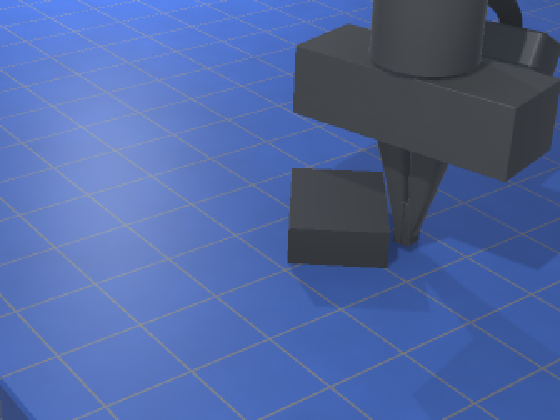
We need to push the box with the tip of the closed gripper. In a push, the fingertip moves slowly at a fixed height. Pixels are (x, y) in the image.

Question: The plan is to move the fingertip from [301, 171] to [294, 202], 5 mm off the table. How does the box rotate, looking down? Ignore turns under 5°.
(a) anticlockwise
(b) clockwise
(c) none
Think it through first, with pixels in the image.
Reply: In the image, it goes mostly down.
The center of mass is at [337, 215]. Projected to the push's height, it's at [336, 225].
The push's line passes left of the center of mass.
Pushing down, left of the center of mass, turns it counterclockwise.
Answer: a
